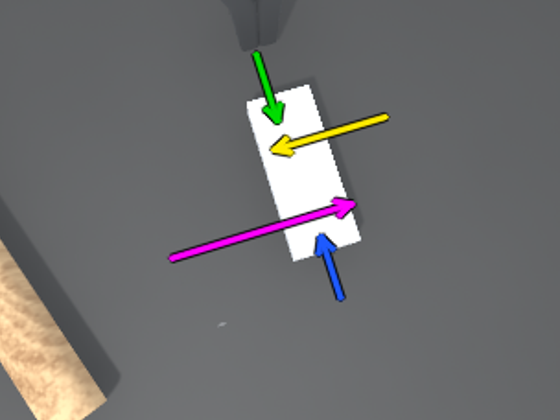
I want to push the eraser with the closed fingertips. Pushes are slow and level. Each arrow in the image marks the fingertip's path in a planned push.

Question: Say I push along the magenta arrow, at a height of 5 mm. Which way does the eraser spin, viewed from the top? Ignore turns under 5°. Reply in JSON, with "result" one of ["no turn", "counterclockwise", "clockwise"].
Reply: {"result": "counterclockwise"}
